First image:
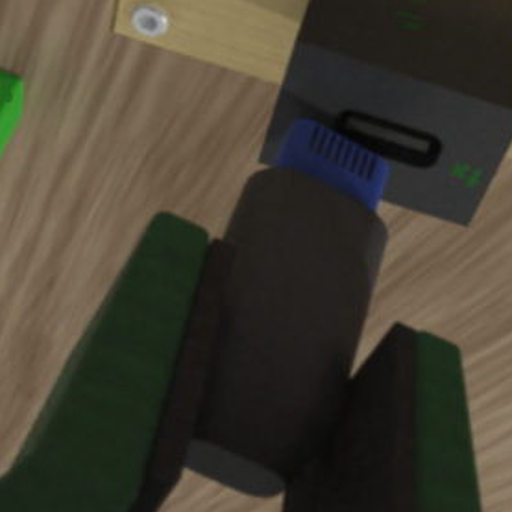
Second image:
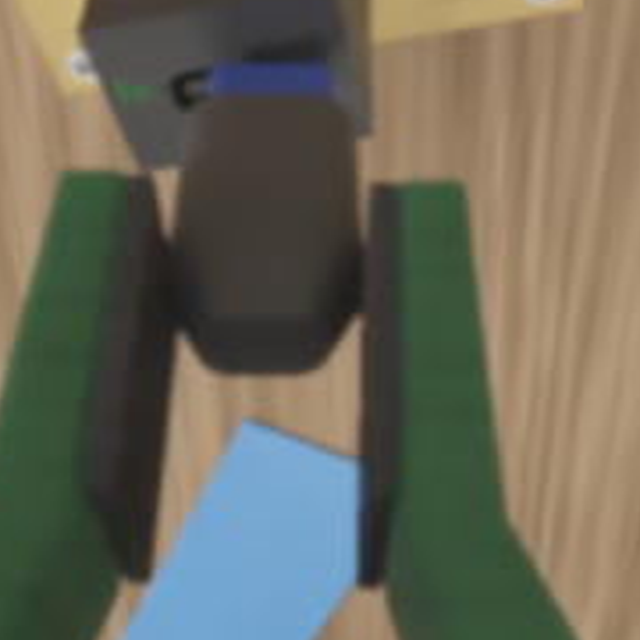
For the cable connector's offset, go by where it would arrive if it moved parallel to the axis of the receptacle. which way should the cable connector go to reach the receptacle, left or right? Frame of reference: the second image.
left
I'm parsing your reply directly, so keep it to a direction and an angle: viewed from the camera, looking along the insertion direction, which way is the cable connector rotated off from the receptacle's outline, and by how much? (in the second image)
clockwise 13°
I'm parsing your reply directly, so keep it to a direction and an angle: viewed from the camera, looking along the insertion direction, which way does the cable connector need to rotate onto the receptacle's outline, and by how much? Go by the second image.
counterclockwise 13°
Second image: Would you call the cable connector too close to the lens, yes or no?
Yes
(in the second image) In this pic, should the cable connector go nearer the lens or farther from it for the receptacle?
Farther
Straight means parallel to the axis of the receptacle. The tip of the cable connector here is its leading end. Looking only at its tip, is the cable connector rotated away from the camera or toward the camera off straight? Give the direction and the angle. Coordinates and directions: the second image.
Away from the camera, 7°
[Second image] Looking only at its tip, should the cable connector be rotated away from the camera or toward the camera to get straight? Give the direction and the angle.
Toward the camera, 7°
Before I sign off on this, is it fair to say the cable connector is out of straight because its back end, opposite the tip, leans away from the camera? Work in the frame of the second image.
No
